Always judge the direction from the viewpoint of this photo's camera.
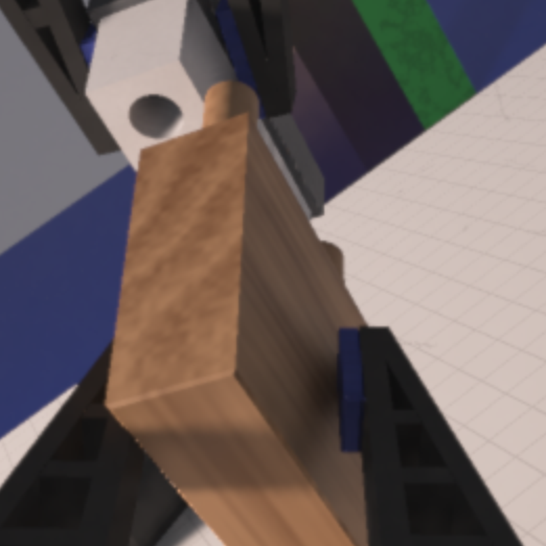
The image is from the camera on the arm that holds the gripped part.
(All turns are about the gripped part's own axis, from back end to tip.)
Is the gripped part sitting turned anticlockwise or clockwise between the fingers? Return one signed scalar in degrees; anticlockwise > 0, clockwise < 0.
24
